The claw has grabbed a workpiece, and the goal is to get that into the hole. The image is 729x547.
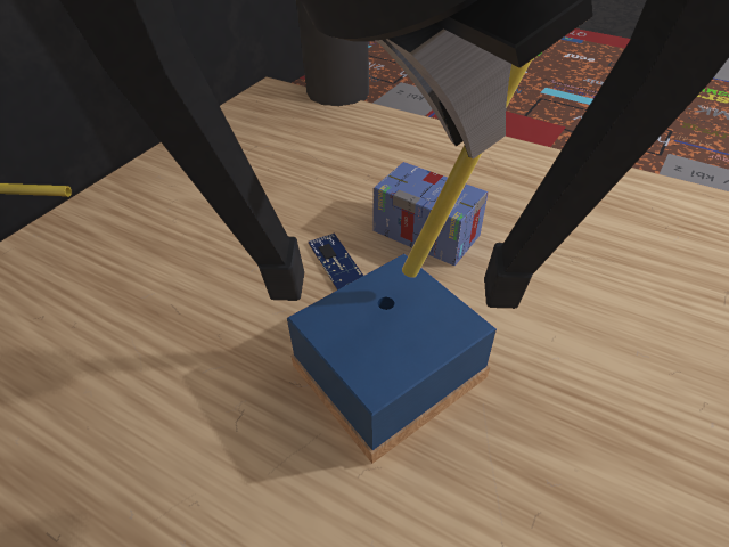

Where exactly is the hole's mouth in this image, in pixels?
(386, 303)
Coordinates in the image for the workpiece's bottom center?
(409, 271)
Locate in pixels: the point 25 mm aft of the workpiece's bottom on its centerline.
(429, 234)
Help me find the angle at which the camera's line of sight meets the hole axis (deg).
42
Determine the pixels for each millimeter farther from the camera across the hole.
1.5
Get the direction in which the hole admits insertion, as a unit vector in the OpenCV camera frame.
[0.01, 0.70, 0.71]
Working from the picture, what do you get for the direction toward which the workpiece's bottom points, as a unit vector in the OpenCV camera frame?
[-0.31, 0.69, 0.65]
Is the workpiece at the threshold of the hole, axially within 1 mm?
No
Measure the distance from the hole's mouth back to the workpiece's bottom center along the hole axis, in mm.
15.6
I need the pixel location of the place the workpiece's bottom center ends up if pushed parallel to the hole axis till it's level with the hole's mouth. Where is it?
(408, 293)
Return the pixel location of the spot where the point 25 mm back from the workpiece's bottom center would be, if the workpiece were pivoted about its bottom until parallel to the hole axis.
(411, 233)
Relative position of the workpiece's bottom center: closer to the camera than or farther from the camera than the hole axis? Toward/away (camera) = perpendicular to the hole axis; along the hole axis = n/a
Farther
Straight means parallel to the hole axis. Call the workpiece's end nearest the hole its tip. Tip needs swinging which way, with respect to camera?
Away from the camera.
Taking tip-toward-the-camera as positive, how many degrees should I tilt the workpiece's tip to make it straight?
-4 degrees
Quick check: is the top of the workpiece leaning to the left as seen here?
No.
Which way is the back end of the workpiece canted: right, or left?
It's canted right.
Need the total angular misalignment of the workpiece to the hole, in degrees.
19
